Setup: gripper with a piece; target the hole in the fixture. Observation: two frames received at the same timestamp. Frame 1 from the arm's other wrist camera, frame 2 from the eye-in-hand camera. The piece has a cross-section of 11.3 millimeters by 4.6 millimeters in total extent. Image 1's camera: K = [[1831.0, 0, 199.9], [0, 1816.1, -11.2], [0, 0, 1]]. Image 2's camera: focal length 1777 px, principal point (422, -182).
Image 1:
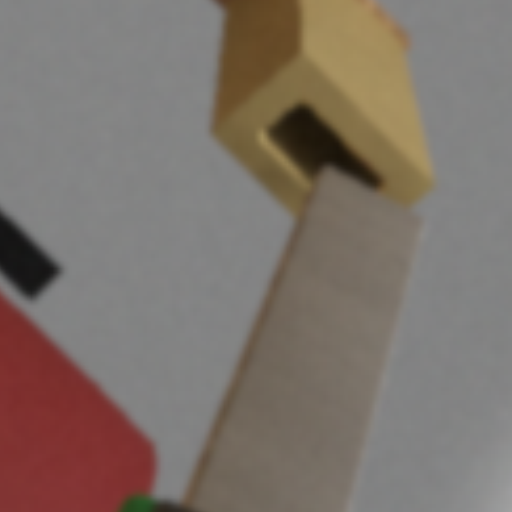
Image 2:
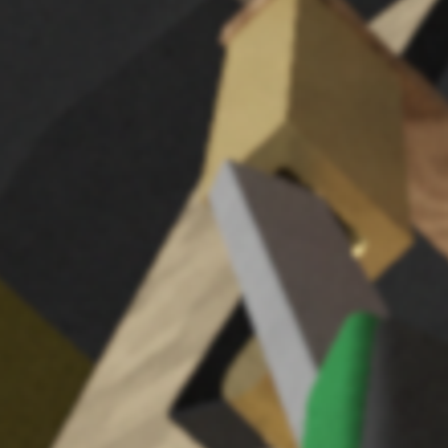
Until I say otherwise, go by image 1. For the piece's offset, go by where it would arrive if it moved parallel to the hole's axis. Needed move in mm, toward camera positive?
4.4 mm
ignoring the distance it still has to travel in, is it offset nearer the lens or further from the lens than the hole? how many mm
further from the lens, 4.4 mm
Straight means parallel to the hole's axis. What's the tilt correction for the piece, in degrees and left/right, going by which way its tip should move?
11° left
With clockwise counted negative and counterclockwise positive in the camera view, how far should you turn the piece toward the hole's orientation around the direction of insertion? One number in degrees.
-20°
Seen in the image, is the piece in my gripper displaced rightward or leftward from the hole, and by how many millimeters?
Rightward, 3.7 mm
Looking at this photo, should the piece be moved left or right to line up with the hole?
It should be moved left.
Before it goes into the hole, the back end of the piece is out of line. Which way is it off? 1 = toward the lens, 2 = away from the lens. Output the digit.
2
